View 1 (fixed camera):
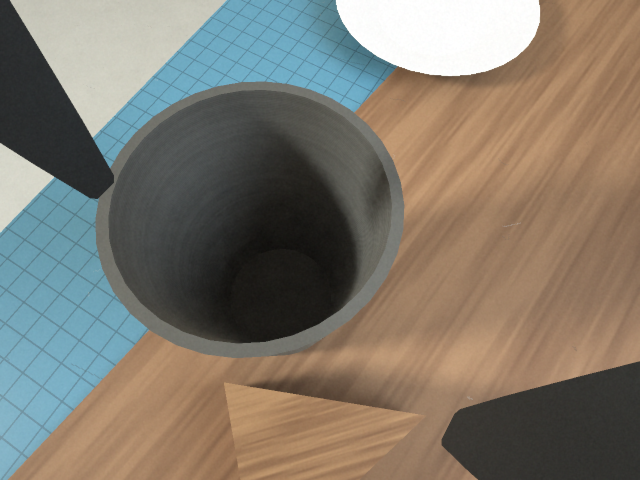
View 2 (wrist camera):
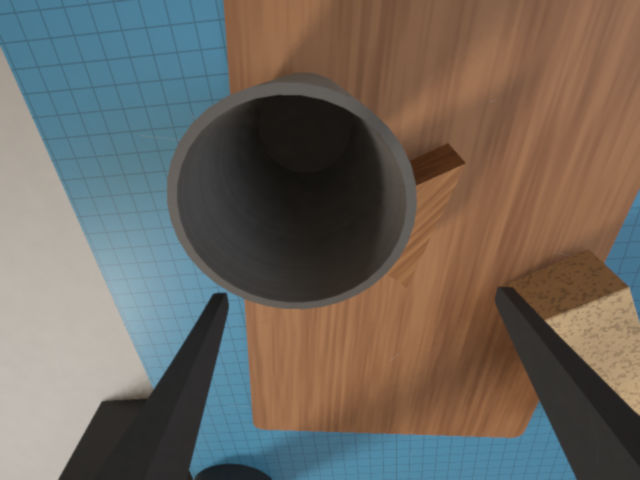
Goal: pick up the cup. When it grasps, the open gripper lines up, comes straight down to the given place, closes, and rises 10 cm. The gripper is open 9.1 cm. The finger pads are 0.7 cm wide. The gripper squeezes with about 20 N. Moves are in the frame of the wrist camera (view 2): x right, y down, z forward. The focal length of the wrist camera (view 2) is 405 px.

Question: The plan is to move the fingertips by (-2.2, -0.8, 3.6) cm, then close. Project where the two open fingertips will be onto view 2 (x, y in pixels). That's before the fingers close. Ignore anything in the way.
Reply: (196, 269) and (408, 264)

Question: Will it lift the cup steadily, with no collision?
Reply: No.
